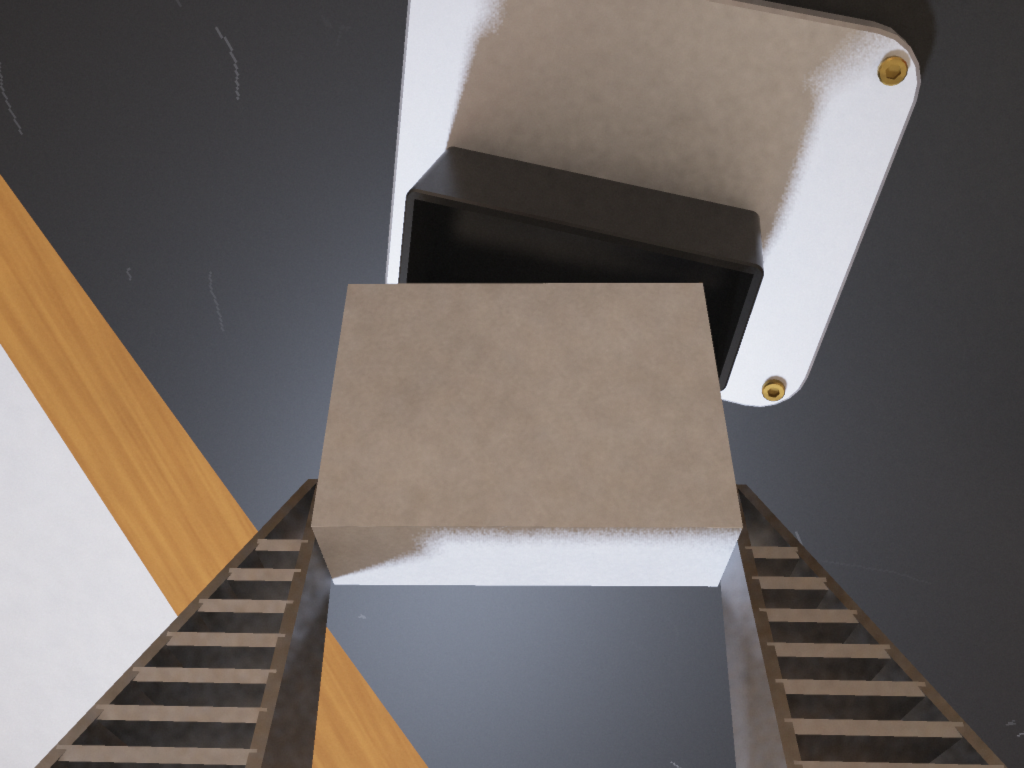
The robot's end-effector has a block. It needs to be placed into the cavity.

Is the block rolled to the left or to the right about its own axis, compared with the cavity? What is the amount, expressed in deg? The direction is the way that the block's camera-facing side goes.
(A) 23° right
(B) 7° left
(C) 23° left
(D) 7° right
B
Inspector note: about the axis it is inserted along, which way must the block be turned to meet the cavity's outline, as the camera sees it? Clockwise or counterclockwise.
clockwise
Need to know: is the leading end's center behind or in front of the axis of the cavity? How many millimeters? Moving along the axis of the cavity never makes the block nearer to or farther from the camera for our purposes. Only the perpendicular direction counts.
0.4 mm in front
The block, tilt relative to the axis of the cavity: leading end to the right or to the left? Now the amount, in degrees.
17° left
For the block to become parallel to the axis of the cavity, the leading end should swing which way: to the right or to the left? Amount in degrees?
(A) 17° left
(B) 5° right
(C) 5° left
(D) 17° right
D
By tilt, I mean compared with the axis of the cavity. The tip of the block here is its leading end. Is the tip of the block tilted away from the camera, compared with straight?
No
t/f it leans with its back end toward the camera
false
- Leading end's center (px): (524, 320)
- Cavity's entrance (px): (568, 294)
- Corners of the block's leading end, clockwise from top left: (348, 283), (702, 282), (685, 354), (364, 355)
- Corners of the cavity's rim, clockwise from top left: (414, 198), (753, 274), (717, 385), (403, 311)
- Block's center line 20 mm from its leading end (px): (524, 431)
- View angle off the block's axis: 50°
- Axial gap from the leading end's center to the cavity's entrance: 14.5 mm
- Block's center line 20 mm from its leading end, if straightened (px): (495, 389)
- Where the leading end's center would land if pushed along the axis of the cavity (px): (541, 280)
